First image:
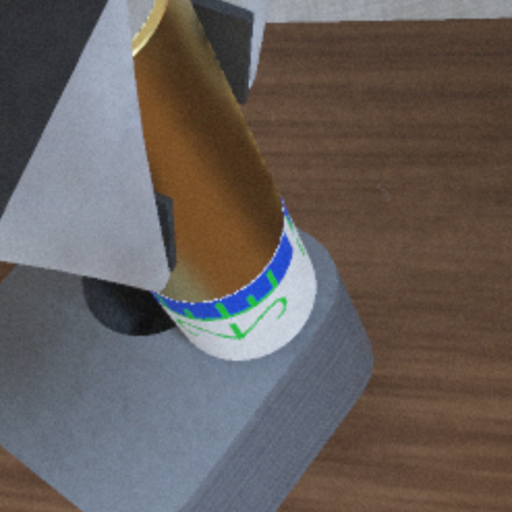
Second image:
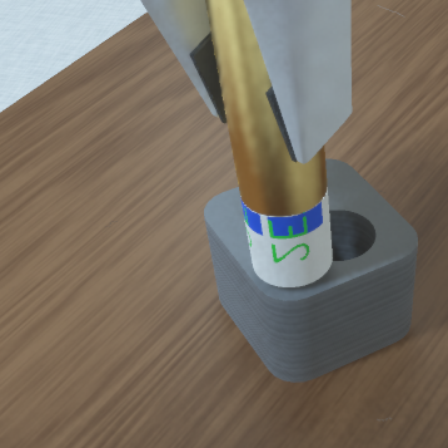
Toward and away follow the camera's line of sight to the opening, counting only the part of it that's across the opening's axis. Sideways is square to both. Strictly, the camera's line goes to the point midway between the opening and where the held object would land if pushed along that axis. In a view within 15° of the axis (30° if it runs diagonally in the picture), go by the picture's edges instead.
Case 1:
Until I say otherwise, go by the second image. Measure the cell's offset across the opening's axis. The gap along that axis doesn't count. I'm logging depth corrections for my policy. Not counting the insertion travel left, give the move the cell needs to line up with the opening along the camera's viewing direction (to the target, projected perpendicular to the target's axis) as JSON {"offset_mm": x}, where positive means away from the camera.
{"offset_mm": 11.5}
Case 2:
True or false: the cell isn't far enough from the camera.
True
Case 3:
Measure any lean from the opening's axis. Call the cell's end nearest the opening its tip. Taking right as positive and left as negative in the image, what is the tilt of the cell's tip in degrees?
2°
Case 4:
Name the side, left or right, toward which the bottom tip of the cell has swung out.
right
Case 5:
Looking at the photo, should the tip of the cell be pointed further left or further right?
It should be pointed further left.
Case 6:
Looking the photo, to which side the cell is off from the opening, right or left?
Left
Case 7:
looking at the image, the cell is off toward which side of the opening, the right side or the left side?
the left side
